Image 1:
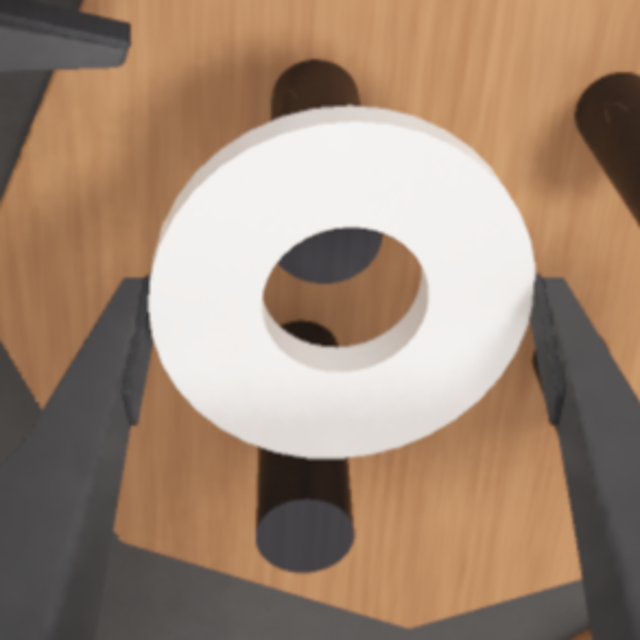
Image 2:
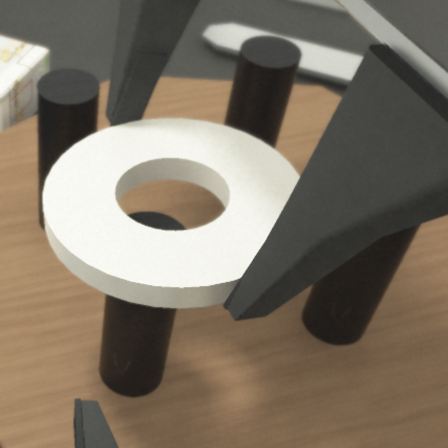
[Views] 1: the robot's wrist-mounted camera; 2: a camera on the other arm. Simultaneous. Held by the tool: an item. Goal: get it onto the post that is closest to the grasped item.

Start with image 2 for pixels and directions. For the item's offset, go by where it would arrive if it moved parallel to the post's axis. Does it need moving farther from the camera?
No.
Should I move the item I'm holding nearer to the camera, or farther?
I should move it nearer.
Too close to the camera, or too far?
Too far.
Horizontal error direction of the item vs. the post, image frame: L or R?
R
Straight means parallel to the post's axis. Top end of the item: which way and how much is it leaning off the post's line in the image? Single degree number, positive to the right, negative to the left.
-4°
